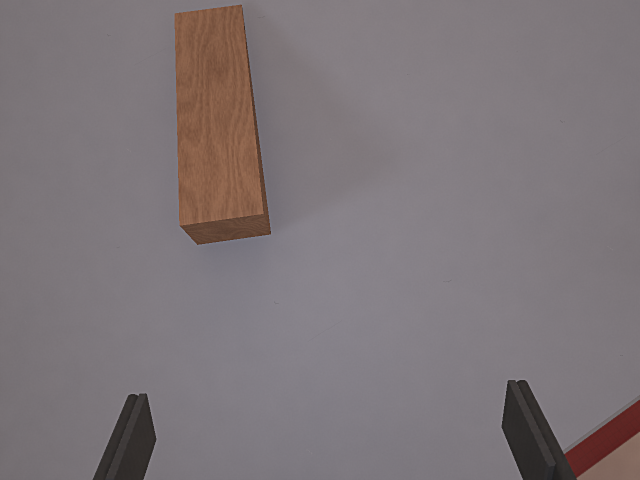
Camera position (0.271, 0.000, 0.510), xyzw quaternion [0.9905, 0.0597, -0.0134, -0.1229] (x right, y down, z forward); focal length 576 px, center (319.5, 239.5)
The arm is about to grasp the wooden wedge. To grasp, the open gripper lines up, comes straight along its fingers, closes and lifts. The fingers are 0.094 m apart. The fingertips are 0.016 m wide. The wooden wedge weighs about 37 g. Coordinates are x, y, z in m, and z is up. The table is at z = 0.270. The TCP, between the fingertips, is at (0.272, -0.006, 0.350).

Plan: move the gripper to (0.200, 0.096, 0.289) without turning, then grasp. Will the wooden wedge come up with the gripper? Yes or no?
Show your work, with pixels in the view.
Open fingertips: (73, 133) and (298, 125)
Their height above the table: 0.019 m
Way in: clear.
The fingers overlap it by 0.014 m from their tips.
Width at the pads: 0.031 m
Once gripped, the pads press on it head-on.
Weight: about 37 g
Center of mass: (220, 142)
The pads can hold that.
Answer: Yes

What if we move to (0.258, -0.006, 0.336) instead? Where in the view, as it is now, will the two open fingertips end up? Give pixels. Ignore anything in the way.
(118, 407) and (440, 395)

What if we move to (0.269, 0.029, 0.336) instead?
(178, 291) and (484, 280)

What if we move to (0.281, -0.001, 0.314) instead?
(214, 396) and (499, 385)
